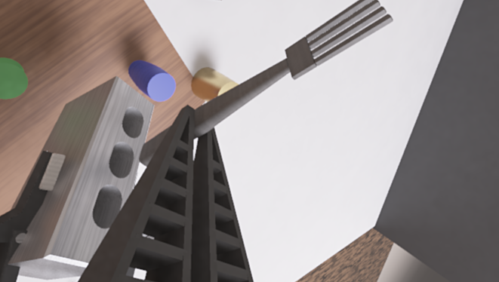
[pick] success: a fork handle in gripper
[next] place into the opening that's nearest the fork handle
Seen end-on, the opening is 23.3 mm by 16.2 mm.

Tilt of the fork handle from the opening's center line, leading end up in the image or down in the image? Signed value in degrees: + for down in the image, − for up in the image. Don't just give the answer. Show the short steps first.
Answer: Leading end at (143, 156)
50 mm back along its center line: (203, 118)
If it were straight, that would be at (213, 132)
The difference has a component of 16.1 px up in the image
At about 1.99 px/mm, that's 16.1 / 1.99 = 8.1 mm
Its tail end leans asin(8.1 / 50) = 9° that way, so its leading end points down in the image
Final answer: 9
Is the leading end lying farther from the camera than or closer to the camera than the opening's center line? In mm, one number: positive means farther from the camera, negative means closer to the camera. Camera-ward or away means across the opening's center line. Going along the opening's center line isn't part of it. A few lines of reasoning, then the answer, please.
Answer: Leading end at (143, 156), opening at (122, 159)
Gap along the axis ≈ 16.2 mm
Pushed straight in, it lands at (124, 163)
Its miss has a component of 0.9 px farther from the camera
Scale that way ≈ 1.32 px/mm
Offset = 0.9 / 1.32 = 0.7 mm
Final answer: 0.7
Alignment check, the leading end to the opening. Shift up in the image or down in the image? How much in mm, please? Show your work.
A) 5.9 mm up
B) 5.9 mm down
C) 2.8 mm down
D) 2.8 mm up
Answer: Leading end at (143, 156), opening at (122, 159)
Gap along the axis ≈ 16.2 mm
Pushed straight in, it lands at (124, 163)
Its miss has a component of 4.6 px down in the image
Scale that way ≈ 1.65 px/mm
Offset = 4.6 / 1.65 = 2.8 mm
Final answer: D
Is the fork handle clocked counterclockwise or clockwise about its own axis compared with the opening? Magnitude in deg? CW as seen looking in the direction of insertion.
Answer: 2° clockwise
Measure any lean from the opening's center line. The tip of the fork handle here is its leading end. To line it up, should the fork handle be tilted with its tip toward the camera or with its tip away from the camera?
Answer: Tilt it 5° with its tip toward the camera.
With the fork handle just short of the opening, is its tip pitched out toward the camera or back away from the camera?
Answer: Back away from the camera
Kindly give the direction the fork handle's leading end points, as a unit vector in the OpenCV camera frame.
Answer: [-0.74, 0.47, 0.48]
